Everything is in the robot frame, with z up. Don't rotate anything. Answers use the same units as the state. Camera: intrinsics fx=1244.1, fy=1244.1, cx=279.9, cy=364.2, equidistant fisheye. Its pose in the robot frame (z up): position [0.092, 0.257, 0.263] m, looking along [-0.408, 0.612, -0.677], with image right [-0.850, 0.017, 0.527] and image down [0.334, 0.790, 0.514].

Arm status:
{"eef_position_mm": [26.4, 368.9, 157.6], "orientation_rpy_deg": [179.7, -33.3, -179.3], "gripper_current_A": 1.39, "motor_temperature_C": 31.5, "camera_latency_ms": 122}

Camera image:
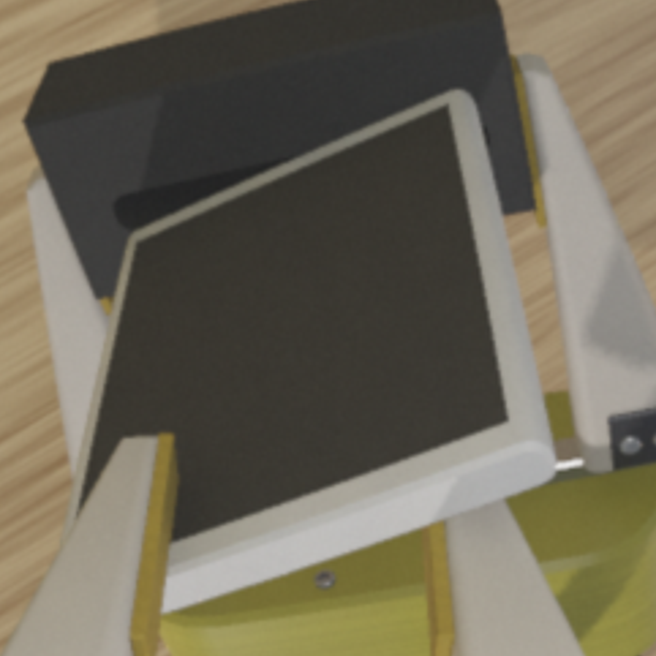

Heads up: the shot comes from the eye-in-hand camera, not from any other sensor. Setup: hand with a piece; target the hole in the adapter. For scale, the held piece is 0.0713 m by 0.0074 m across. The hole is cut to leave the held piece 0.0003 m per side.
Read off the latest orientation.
[179.7, -33.3, -179.3]
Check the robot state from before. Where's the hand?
[26.4, 368.9, 157.6]
